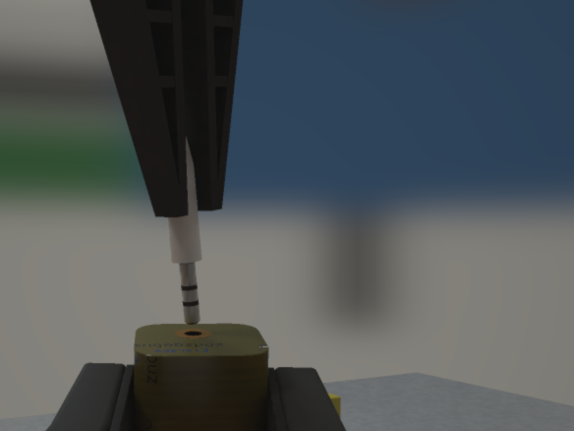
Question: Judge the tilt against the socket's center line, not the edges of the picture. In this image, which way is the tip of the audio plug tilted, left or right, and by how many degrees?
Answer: Right, 6 degrees
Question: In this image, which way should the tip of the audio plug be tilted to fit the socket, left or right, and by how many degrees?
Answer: Left, 6 degrees
